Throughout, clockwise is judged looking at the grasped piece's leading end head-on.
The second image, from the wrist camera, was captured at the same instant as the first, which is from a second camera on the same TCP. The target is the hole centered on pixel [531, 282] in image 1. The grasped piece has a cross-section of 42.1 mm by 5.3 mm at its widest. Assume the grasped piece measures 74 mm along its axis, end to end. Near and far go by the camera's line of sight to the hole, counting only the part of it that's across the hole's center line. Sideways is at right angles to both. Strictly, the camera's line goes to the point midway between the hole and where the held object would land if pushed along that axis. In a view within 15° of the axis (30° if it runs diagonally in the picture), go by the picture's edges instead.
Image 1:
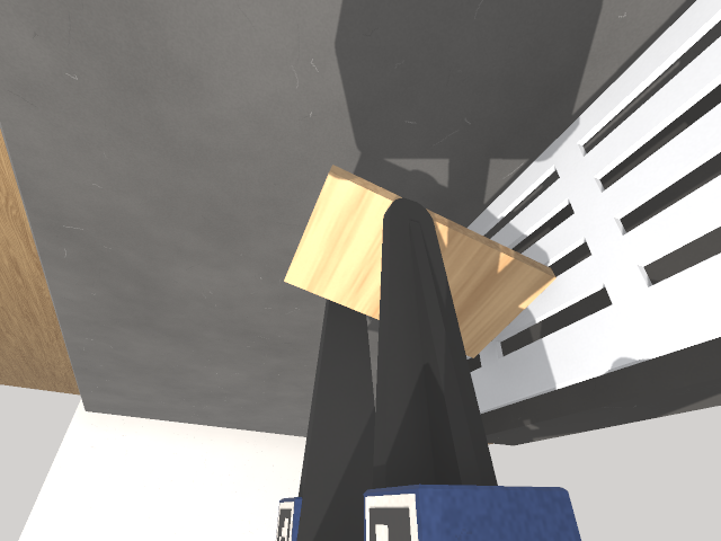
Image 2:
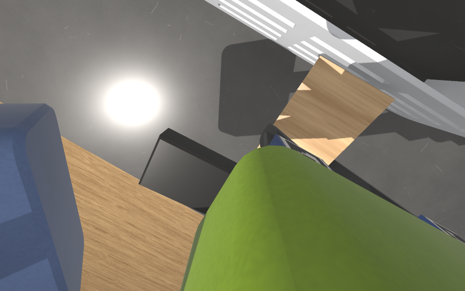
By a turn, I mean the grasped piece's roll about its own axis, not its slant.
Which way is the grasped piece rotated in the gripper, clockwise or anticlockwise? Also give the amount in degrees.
16 degrees clockwise
